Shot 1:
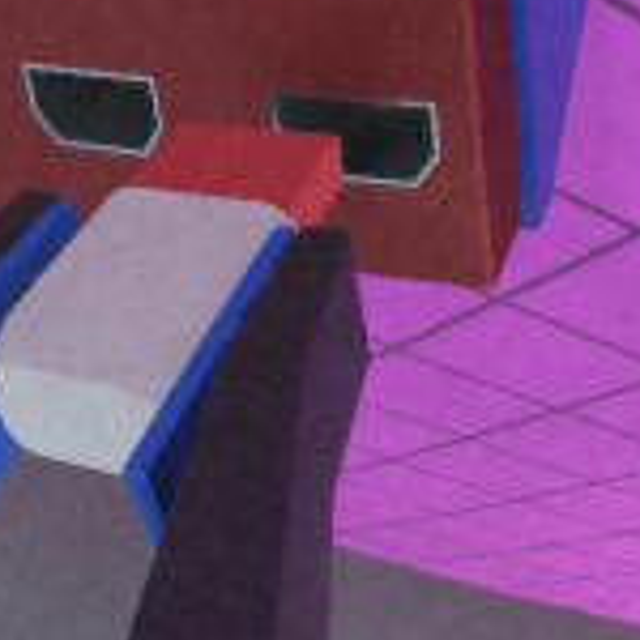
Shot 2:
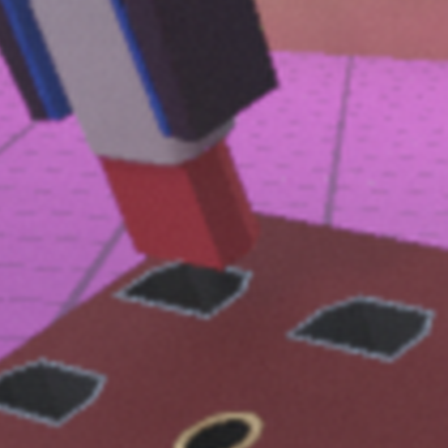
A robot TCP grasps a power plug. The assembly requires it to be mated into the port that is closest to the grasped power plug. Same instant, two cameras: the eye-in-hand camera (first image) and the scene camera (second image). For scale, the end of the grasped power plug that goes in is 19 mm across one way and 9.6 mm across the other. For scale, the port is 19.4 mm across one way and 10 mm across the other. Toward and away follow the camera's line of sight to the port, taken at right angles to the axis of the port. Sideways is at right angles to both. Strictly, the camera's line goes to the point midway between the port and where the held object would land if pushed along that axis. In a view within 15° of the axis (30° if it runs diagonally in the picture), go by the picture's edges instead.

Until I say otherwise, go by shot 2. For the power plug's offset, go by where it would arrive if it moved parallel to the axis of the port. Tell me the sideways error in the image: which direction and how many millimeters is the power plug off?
Right, 3.9 mm
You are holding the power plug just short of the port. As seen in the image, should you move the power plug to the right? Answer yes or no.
No
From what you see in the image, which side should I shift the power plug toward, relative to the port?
The left
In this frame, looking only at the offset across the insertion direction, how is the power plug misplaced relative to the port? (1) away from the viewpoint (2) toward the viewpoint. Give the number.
2
